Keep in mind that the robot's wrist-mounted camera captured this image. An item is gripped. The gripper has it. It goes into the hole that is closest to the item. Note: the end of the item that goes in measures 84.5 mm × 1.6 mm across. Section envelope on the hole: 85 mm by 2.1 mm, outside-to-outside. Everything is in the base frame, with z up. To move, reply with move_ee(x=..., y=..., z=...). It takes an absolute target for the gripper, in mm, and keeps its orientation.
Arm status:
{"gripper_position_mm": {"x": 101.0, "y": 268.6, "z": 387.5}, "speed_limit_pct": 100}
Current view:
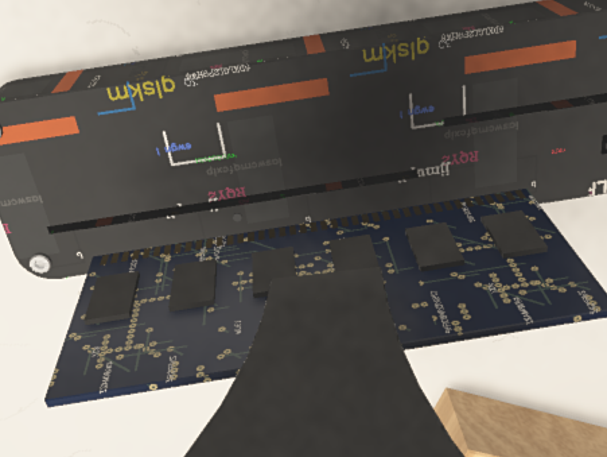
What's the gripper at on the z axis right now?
387.5
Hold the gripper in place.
move_ee(x=101.0, y=268.6, z=387.5)
